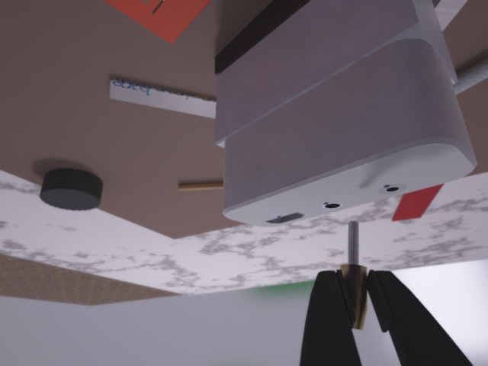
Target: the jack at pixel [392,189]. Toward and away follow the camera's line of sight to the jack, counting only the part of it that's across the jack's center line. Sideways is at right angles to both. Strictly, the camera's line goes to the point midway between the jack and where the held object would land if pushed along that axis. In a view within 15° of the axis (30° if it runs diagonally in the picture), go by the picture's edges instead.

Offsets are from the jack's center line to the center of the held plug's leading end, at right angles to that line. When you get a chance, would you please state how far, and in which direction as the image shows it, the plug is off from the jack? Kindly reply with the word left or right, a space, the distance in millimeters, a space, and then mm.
left 16 mm

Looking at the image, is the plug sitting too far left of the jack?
Yes

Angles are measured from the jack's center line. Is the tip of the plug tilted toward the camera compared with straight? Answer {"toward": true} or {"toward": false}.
{"toward": false}

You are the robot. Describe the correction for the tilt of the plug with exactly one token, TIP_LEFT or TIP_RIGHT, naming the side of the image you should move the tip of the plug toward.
TIP_LEFT

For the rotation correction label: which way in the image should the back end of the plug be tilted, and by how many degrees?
Right, 7.2°

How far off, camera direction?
3 mm too far from the camera.

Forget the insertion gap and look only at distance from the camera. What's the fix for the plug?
Move it toward the camera.
